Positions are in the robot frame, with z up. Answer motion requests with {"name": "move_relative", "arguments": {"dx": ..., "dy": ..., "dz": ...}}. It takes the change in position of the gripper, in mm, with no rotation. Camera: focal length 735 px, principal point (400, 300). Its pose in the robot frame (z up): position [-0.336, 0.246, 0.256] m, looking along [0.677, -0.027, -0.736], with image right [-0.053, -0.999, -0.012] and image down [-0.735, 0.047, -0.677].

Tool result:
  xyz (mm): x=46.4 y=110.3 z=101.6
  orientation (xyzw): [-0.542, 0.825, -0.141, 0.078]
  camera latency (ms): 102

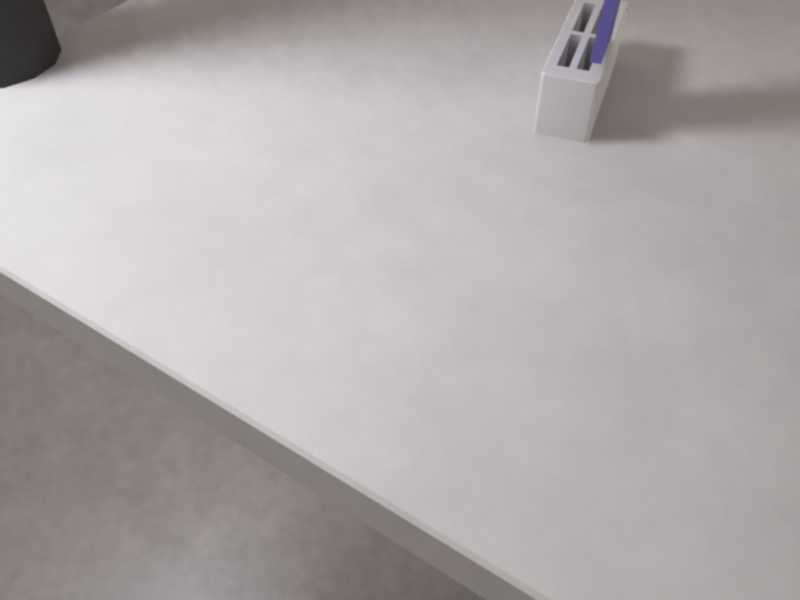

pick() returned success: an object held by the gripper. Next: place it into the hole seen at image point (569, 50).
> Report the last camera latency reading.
102 ms
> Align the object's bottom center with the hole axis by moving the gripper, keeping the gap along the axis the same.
{"name": "move_relative", "arguments": {"dx": 9.6, "dy": 14.8, "dz": 0.0}}
